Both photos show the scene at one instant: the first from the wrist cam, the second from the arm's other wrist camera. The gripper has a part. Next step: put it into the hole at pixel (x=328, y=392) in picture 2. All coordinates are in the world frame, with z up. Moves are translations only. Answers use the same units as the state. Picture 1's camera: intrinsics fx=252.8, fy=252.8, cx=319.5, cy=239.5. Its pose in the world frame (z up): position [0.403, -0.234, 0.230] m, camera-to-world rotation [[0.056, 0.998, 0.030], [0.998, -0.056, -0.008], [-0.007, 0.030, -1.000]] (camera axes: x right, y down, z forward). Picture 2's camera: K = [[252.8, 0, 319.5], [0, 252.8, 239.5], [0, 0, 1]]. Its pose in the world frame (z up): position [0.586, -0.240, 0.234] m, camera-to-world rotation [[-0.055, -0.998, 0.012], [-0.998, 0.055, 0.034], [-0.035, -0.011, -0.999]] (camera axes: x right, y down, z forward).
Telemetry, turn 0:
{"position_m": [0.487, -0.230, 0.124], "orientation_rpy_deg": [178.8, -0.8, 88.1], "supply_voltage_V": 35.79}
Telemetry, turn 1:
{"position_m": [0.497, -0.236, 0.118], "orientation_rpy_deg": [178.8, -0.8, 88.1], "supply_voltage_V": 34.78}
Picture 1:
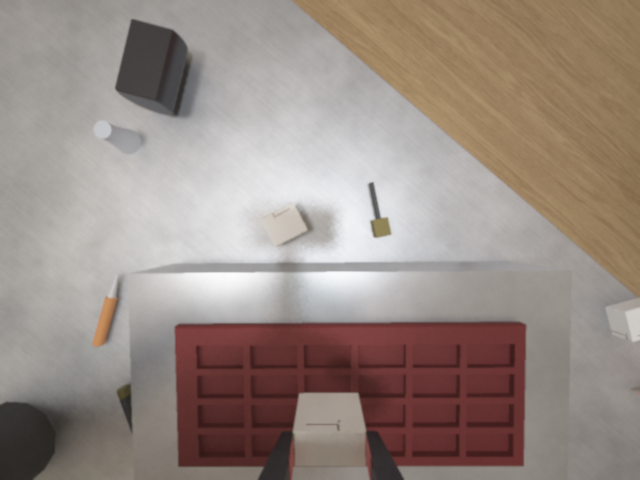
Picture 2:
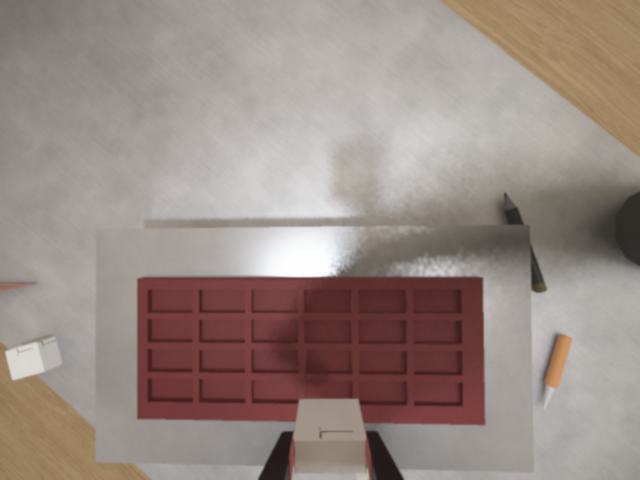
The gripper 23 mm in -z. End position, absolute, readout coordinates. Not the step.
[0.497, -0.236, 0.095]
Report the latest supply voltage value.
34.78 V
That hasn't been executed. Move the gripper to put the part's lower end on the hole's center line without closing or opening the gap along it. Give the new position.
[0.487, -0.235, 0.118]
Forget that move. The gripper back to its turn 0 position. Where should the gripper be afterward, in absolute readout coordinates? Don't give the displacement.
[0.487, -0.230, 0.124]
